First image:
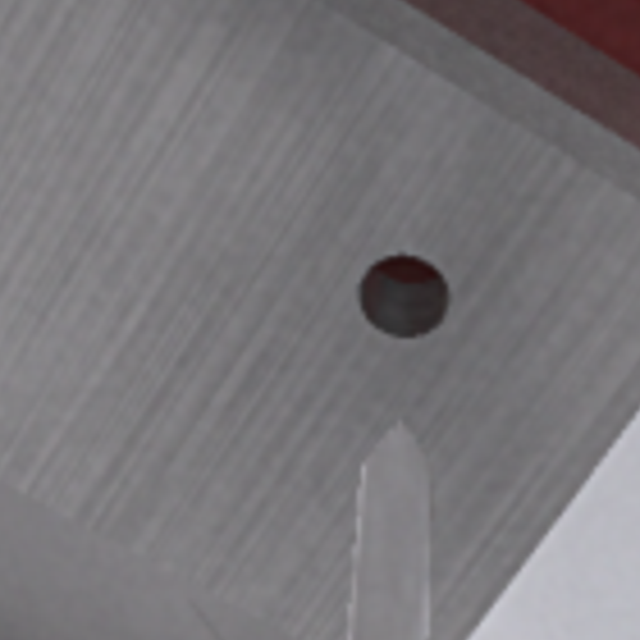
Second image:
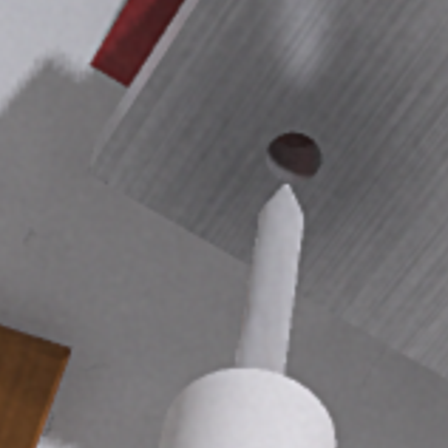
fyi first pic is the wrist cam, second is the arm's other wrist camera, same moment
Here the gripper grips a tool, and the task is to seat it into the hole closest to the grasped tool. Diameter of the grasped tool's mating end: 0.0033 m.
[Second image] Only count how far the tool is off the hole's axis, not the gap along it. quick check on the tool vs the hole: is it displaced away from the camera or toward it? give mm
toward the camera, 2.2 mm
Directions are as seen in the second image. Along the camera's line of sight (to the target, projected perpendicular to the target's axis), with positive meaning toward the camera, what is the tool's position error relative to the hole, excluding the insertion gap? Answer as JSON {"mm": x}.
{"mm": 2.2}
